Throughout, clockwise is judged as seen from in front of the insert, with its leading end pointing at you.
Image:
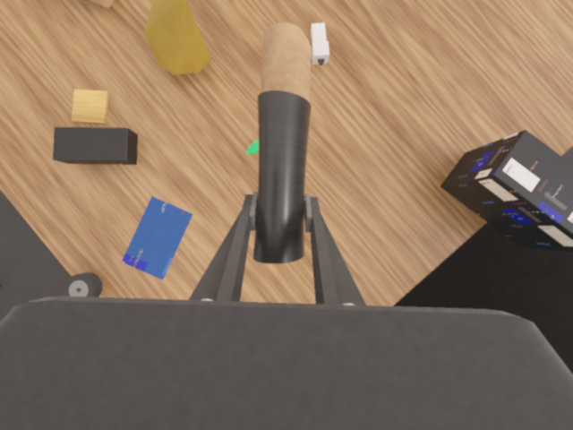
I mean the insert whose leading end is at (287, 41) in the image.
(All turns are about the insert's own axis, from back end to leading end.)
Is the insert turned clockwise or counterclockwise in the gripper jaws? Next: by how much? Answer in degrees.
clockwise, 27°
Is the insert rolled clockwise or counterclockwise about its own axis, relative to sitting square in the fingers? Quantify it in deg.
clockwise, 27°
